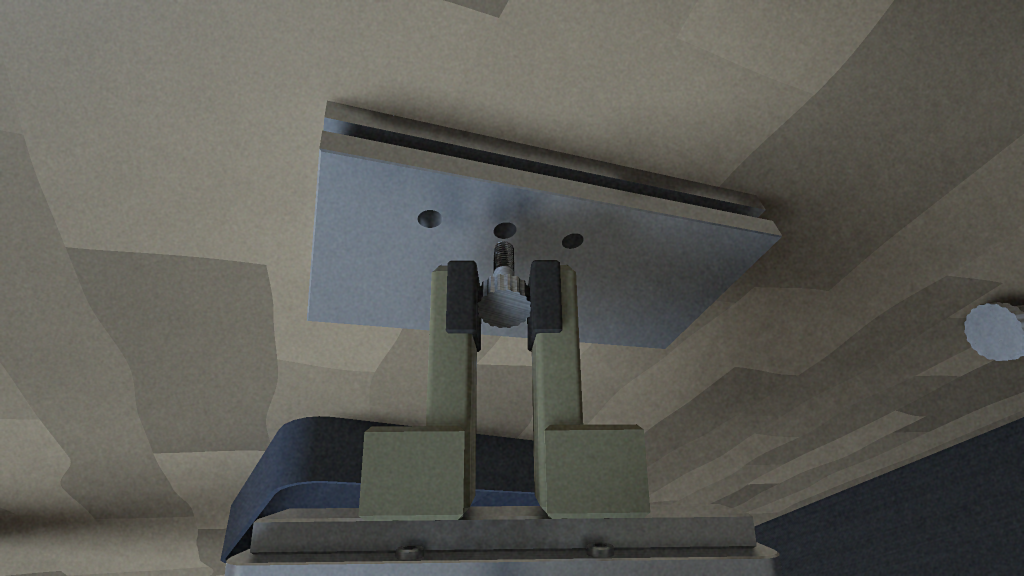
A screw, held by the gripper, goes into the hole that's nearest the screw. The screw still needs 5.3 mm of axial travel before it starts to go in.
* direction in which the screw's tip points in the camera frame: [-0.01, -0.68, 0.73]
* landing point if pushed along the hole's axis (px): (501, 233)
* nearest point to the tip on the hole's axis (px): (507, 246)
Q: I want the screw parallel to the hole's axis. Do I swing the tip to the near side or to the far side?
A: near side
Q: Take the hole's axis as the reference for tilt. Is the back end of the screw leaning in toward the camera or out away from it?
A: toward
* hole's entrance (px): (505, 230)
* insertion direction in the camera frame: [-0.13, -0.78, 0.61]
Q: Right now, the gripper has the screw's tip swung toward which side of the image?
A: Right
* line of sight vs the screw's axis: 39°
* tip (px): (503, 248)
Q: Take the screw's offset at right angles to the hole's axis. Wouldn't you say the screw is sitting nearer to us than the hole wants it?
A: No
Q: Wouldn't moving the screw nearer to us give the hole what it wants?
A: Yes
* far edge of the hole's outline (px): (506, 238)
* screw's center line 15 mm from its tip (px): (504, 290)
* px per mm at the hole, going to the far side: 2.8
